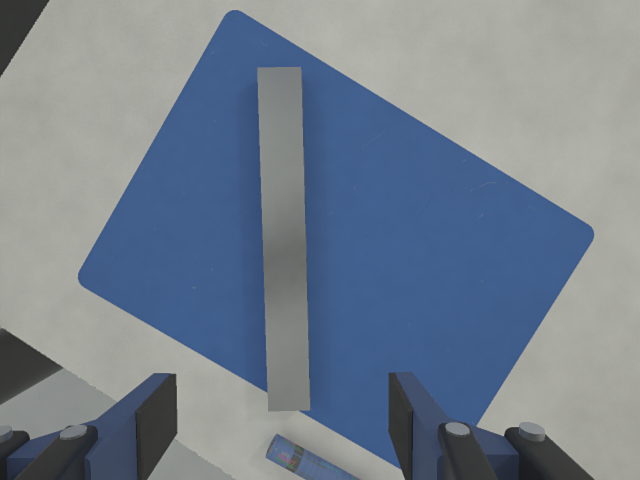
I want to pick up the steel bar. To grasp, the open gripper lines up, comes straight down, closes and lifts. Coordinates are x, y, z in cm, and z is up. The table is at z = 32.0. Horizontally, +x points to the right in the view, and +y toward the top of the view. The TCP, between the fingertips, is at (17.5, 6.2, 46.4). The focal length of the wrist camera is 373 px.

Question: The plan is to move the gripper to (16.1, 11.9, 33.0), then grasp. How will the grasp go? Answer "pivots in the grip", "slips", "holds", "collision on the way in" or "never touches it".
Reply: holds

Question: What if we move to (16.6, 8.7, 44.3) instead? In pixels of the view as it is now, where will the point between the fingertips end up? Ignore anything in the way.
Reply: (261, 302)

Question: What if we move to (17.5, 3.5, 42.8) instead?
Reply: (290, 424)

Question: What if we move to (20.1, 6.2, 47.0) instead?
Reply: (371, 411)

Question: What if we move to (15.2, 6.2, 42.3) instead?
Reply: (234, 353)

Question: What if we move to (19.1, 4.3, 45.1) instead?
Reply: (333, 435)

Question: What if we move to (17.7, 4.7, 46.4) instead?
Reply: (289, 450)

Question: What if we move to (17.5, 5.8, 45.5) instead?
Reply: (285, 399)

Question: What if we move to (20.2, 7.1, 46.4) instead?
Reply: (371, 373)
